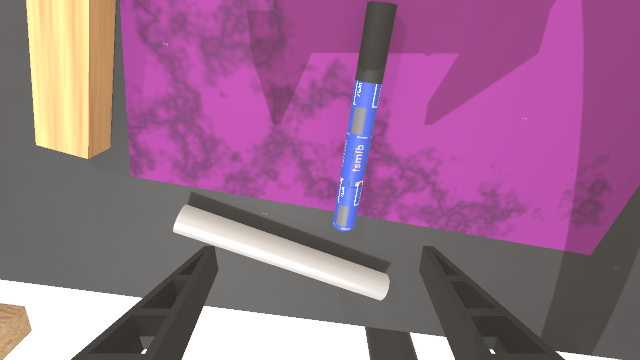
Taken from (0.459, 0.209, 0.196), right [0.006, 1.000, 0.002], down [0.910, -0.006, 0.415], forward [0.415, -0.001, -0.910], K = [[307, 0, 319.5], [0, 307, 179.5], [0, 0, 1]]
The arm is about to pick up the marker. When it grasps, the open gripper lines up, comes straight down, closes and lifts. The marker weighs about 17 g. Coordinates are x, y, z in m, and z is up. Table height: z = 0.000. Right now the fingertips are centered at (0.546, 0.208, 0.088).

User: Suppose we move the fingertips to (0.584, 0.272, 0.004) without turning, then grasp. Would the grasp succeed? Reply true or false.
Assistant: false

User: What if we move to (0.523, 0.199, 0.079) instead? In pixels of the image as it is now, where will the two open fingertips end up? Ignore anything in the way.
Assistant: (194, 202) and (401, 202)

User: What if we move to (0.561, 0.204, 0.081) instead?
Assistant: (217, 272) and (404, 272)
